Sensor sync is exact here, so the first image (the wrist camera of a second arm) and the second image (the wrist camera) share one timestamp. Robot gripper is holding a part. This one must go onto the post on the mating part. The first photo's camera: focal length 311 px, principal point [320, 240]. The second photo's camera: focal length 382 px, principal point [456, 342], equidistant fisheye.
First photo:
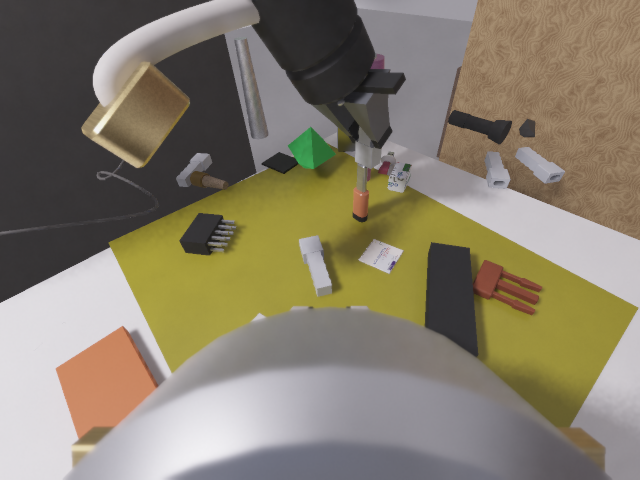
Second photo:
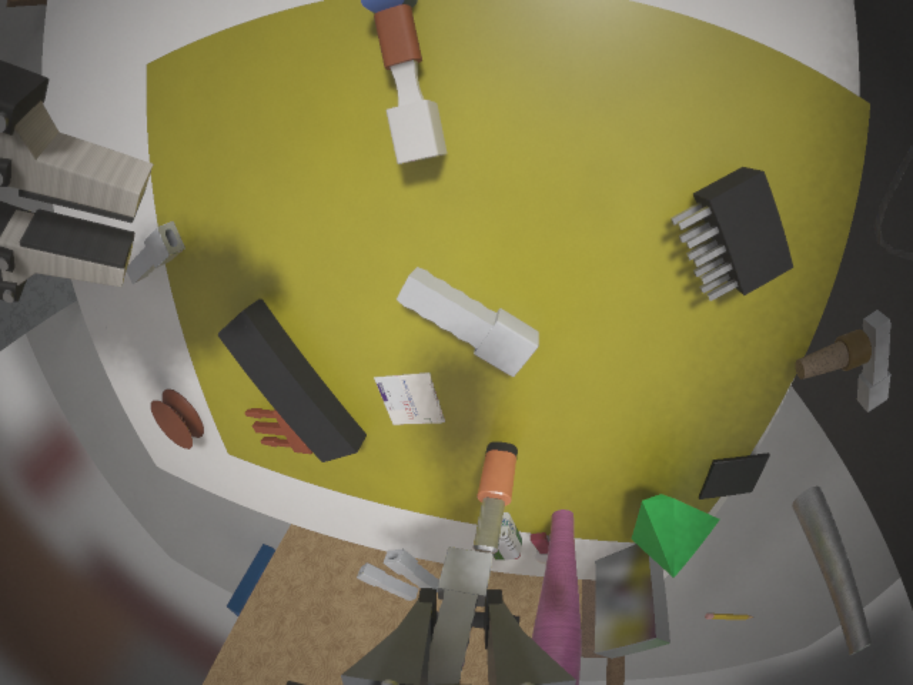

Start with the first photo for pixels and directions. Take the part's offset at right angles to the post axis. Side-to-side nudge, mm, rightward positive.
-4 mm
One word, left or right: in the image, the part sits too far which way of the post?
right
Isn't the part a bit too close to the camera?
Yes
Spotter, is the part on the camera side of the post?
Yes
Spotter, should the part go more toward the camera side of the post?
No
